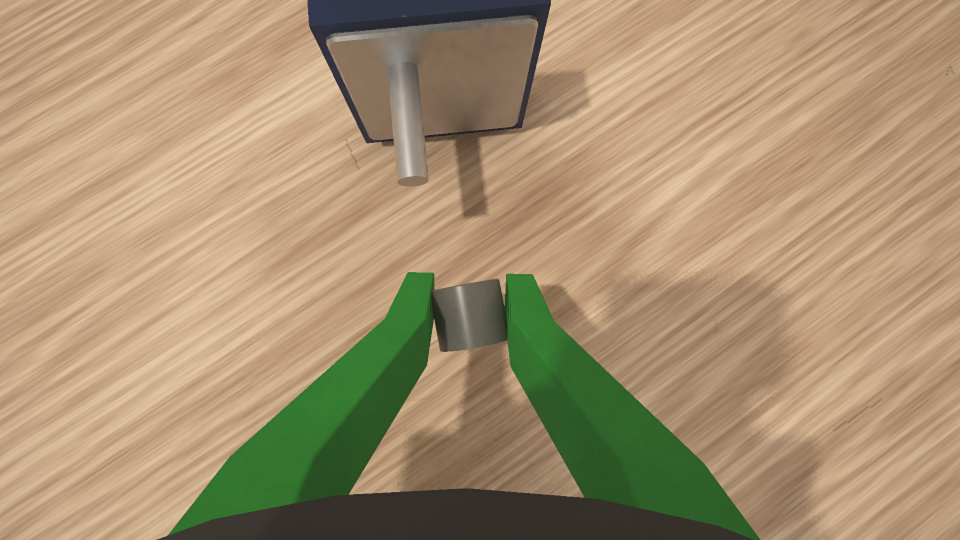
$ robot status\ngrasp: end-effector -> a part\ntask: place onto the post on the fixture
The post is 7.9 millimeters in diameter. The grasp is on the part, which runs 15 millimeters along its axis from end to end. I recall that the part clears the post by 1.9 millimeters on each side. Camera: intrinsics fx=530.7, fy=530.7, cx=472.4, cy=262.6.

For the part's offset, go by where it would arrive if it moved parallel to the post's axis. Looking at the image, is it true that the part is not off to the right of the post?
No
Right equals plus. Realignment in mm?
-10.2 mm
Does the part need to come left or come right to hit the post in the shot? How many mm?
Left, 10.2 mm
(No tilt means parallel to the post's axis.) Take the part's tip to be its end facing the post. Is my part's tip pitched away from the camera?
No.
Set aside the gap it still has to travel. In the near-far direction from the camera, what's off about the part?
It's too far from the camera.
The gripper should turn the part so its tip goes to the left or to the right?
So the tip goes to the right.
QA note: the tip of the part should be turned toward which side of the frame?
Right
